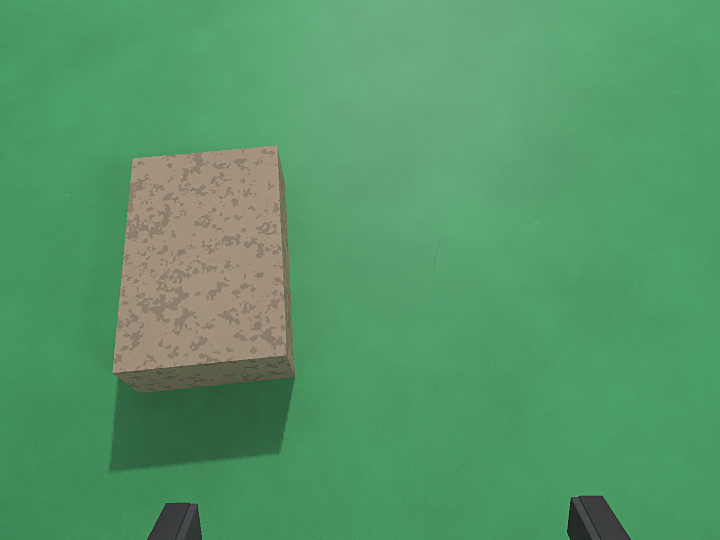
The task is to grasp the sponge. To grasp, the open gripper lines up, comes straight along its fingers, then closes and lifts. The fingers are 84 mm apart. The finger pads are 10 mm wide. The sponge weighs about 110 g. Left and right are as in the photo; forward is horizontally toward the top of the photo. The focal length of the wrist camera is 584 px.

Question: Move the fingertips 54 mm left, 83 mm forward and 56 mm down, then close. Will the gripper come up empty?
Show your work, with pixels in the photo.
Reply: Open fingertips: [122, 293] and [344, 288]
Their height above the table: 16 mm
Way in: clear.
The fingers overlap it by 18 mm from their tips.
Width at the pads: 62 mm
Once gripped, the pads press on it about 10° from head-on.
Weight: about 110 g
Center of mass: [211, 263]
The pads can hold that.
Answer: No
